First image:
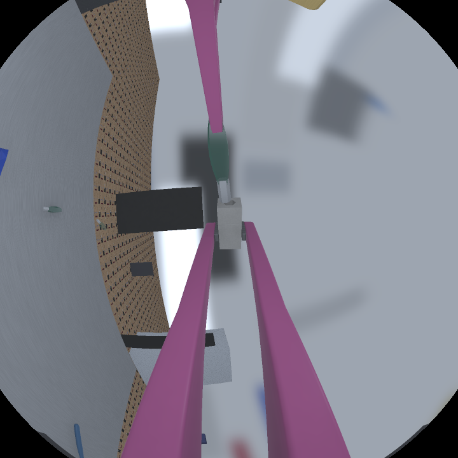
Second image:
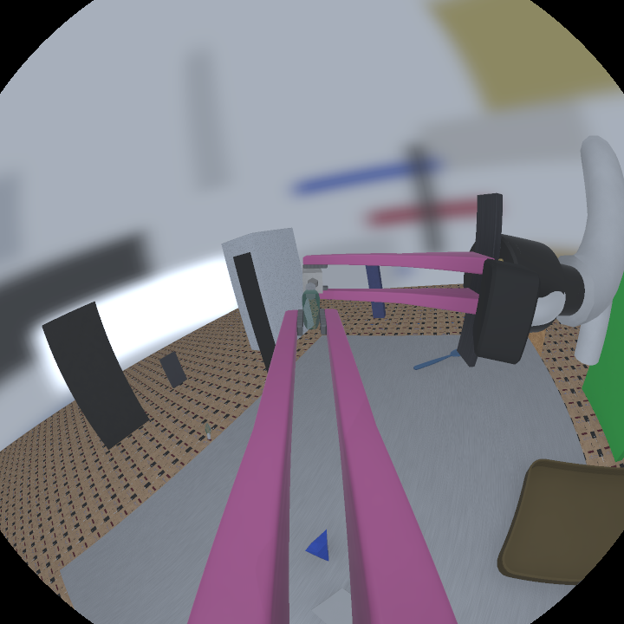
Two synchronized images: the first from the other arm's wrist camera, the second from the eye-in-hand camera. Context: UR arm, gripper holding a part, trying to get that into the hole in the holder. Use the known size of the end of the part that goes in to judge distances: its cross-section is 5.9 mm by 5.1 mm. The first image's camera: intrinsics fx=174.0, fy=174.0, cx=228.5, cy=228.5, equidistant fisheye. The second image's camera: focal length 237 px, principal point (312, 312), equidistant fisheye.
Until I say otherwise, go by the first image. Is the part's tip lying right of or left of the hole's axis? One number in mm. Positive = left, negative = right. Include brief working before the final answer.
Tip at (225, 200), hole at (229, 202)
Gap along the axis ≈ 0.4 mm
Pushed straight in, it lands at (225, 201)
Its miss has a component of 3.8 px left
Scale that way ≈ 2.01 px/mm
Offset = 3.8 / 2.01 = 1.9 mm
Answer: 1.9
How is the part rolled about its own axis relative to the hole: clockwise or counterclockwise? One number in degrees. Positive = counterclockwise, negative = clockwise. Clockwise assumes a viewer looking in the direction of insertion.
-1
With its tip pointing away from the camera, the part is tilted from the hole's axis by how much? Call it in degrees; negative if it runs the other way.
-1
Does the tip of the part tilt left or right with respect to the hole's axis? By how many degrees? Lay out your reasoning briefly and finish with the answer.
Tip at (225, 200)
30 mm back along its center line: (217, 140)
If it were straight, that would be at (223, 140)
The difference has a component of 5.6 px left
At about 2.3 px/mm, that's 5.6 / 2.3 = 2.4 mm
Its rear end leans asin(2.4 / 30) = 5° that way, so its tip points right
Answer: 5° right
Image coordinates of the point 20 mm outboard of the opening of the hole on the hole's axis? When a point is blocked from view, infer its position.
(228, 163)
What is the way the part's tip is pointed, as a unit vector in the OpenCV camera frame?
[0.10, 0.82, 0.56]
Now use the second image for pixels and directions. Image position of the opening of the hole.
(312, 283)
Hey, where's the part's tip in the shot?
(310, 287)
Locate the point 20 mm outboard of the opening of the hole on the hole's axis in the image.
(314, 294)
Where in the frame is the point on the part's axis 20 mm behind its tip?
(310, 301)
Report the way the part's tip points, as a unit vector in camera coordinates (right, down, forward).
[-0.02, -0.44, 0.90]
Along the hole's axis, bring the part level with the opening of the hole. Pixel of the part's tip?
(310, 286)
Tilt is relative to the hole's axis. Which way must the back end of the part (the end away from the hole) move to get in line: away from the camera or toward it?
Toward it
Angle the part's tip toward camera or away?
away
